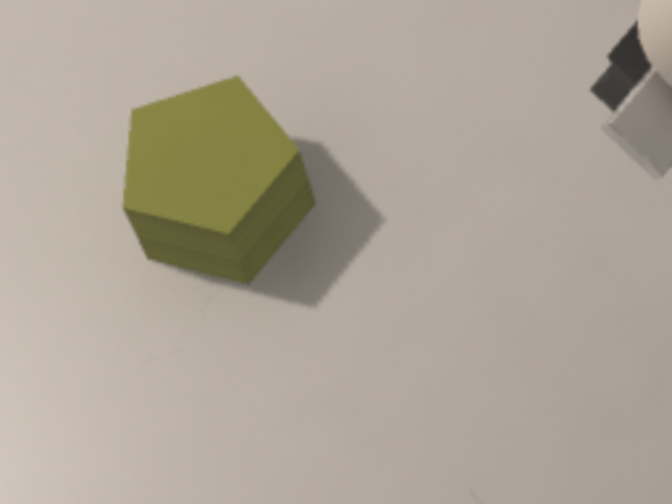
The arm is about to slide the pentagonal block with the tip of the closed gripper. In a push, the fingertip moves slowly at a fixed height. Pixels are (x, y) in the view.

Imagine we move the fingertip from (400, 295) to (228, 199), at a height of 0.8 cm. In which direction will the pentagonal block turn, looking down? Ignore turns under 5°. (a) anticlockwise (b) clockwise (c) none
c
